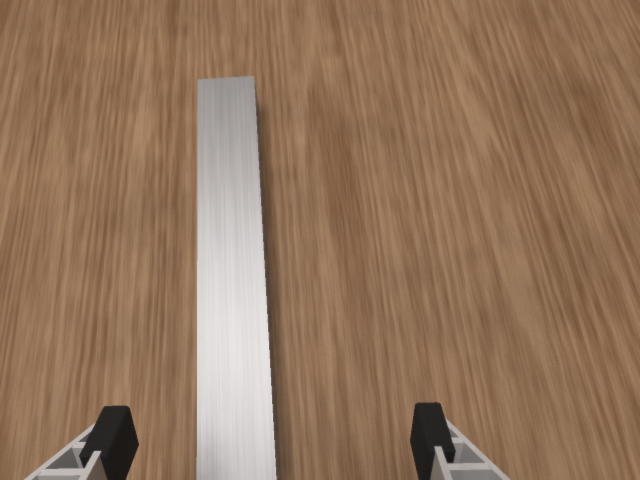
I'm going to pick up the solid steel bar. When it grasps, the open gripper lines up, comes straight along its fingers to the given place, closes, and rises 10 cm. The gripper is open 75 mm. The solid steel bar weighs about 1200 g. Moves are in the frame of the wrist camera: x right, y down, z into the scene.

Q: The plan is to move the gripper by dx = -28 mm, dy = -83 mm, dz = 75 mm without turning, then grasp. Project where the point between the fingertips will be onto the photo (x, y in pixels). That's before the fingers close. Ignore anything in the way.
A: (225, 164)

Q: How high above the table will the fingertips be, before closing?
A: 54 mm

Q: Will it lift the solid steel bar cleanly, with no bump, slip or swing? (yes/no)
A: no

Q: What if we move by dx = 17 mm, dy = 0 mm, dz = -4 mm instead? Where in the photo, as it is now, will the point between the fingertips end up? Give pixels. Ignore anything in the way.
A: (337, 429)

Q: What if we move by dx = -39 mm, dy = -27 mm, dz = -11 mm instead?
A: (112, 330)
